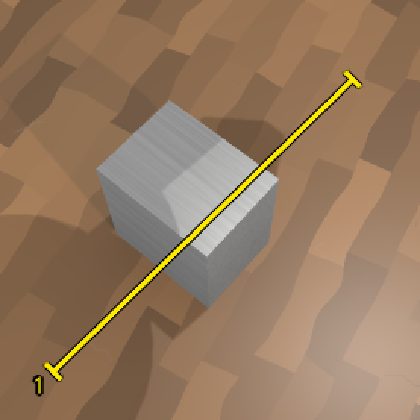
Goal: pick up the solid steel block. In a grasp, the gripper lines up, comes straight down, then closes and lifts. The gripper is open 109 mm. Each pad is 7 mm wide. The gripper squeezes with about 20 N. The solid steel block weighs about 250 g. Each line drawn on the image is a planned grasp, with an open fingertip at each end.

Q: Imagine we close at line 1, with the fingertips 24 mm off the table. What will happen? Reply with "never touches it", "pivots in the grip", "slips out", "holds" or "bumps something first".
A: holds
